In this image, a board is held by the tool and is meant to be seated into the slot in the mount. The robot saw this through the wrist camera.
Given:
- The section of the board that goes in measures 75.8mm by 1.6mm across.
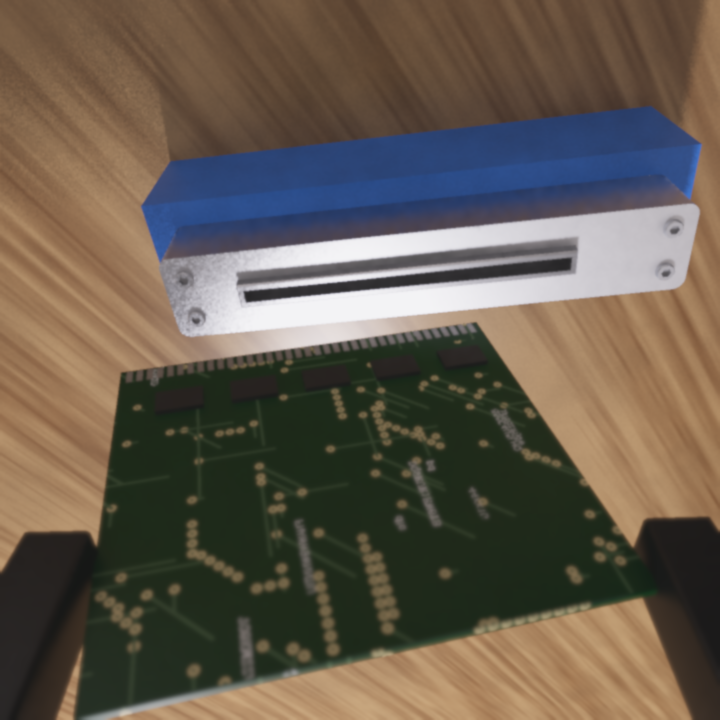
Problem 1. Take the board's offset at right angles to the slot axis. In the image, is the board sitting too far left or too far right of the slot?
Left

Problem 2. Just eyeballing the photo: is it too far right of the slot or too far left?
It's too far left.

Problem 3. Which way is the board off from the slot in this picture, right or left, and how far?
Left, 22.4 mm

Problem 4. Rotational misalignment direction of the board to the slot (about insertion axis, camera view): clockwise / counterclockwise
clockwise

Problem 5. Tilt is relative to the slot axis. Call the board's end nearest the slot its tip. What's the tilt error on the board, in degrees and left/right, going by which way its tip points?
12° left

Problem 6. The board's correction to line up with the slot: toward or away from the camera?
Toward
